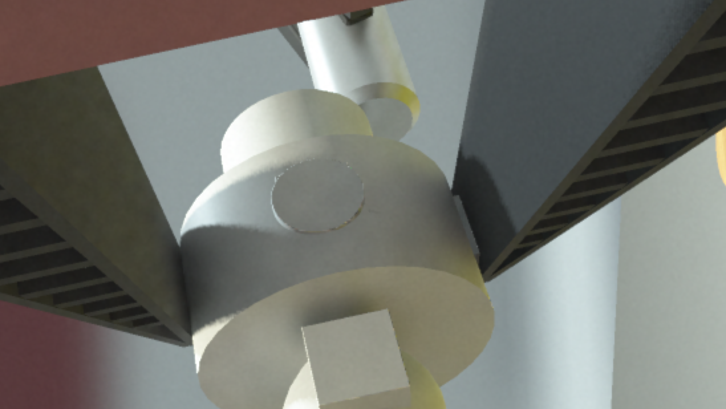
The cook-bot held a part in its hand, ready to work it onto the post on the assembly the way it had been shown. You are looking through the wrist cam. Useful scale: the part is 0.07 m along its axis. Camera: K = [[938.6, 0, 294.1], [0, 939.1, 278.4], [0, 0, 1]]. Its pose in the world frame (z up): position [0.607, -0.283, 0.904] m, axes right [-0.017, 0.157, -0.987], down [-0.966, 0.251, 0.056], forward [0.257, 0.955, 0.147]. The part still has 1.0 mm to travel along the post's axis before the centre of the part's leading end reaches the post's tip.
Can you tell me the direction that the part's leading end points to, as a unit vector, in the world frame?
[0.93, 0.30, 0.21]
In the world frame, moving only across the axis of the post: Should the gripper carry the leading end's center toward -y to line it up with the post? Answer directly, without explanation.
No
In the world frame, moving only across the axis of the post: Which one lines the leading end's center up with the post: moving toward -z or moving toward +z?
-z
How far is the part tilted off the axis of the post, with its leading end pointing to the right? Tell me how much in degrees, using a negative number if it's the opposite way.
0
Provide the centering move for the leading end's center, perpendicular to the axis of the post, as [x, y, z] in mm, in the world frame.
[2.7, 2.4, -15.1]
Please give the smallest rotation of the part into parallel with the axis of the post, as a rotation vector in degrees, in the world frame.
[0, 0, 0]
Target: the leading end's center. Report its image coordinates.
(295, 144)
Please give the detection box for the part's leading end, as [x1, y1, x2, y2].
[220, 88, 369, 193]
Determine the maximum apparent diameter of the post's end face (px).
76 px
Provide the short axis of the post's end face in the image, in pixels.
50 px
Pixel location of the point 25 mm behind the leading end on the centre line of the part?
(321, 249)
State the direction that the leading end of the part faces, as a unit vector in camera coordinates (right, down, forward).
[-0.18, -0.81, 0.56]
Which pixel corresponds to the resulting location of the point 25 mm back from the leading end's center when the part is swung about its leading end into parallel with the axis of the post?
(321, 249)
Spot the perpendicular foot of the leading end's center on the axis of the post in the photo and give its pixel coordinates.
(376, 129)
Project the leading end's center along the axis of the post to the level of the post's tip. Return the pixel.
(294, 140)
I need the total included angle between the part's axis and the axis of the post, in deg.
0°
